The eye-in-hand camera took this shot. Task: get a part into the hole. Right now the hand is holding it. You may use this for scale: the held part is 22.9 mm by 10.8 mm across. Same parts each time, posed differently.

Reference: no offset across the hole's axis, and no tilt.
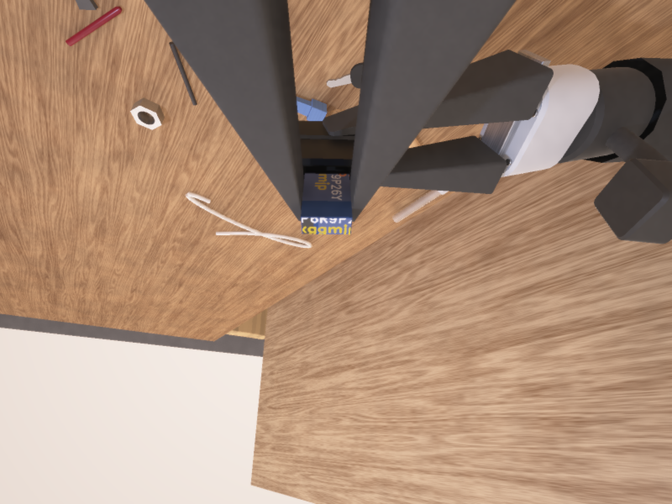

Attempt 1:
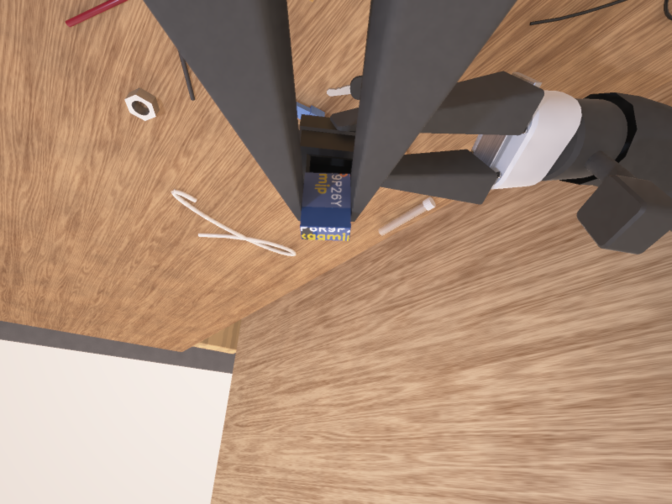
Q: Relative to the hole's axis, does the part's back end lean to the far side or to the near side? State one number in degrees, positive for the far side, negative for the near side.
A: 14
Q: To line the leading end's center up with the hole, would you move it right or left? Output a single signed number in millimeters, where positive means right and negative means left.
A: 3
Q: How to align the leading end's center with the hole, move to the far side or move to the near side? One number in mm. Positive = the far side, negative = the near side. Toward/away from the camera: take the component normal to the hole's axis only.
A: 0
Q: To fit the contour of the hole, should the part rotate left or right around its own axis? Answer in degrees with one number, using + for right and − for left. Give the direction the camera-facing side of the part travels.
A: 6

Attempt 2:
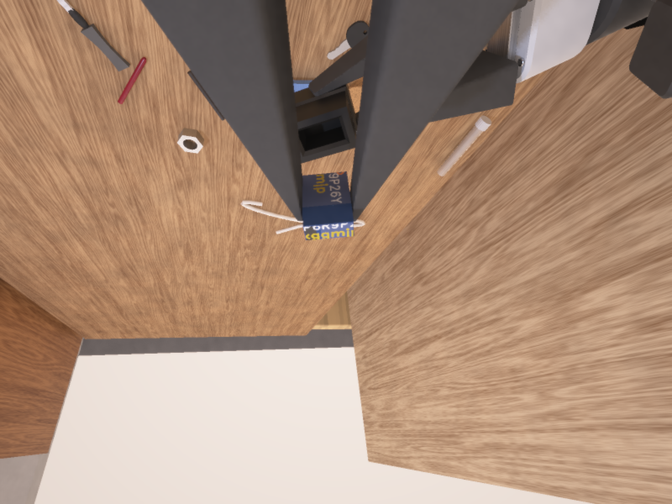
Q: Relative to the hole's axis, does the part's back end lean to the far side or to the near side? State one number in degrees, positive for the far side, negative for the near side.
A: 6
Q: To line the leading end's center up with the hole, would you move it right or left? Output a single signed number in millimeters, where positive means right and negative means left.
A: -2
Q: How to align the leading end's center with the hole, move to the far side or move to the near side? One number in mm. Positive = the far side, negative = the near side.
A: -7
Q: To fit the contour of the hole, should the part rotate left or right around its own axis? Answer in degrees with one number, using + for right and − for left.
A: -14

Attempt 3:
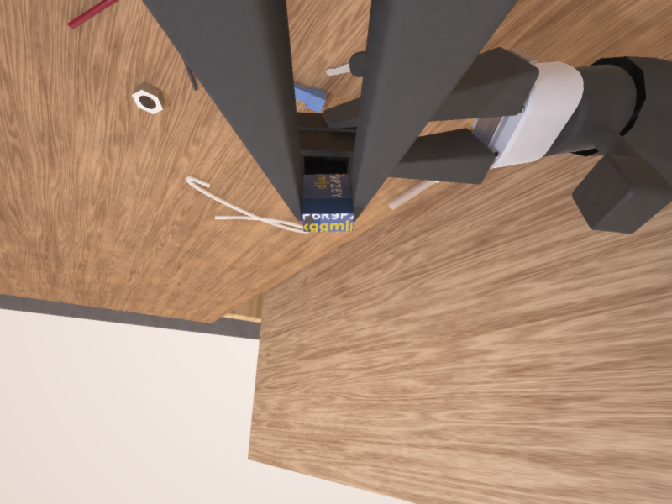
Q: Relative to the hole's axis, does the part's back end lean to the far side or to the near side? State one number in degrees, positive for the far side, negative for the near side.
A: -7
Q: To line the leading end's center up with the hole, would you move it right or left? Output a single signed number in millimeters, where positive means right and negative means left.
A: 0
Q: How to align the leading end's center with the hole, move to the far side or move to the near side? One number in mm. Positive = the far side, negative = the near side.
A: 3
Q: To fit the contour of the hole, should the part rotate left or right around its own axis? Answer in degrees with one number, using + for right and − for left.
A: 1
